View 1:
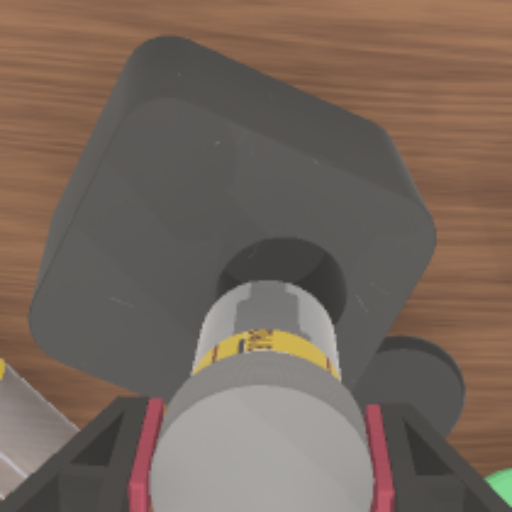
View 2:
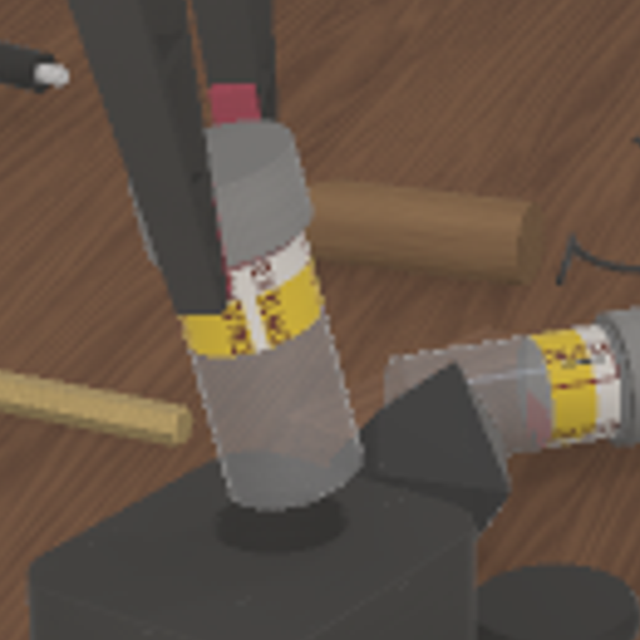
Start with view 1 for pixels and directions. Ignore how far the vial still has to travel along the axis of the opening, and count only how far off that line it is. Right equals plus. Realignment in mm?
4 mm
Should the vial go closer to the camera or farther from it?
Closer
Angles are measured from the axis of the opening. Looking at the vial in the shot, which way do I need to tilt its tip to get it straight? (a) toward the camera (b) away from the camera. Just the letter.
a
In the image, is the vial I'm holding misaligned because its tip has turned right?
Yes
